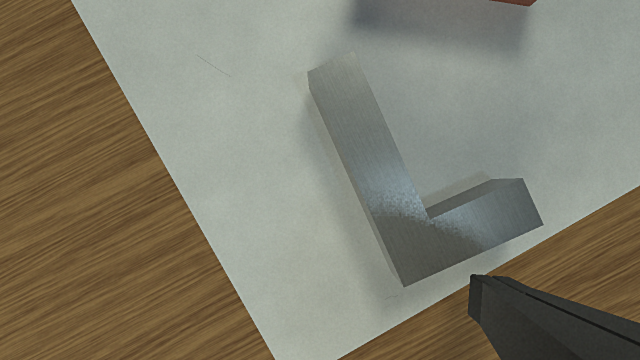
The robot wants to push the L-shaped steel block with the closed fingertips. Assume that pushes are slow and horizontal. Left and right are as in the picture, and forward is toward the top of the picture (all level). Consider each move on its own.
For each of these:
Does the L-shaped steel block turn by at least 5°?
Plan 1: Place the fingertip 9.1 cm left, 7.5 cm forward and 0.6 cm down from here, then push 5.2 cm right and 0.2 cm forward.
Yes
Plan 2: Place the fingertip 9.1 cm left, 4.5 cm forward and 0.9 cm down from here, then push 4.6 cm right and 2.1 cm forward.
Yes
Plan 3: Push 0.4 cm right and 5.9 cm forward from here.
Yes
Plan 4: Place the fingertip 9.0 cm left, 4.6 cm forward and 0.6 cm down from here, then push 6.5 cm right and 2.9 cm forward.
Yes
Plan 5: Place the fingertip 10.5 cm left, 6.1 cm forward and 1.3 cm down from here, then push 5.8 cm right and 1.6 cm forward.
Yes
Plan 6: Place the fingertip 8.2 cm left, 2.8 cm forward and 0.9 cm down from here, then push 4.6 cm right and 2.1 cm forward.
Yes
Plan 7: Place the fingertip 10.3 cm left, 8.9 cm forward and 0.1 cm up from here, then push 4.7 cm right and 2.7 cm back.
Yes
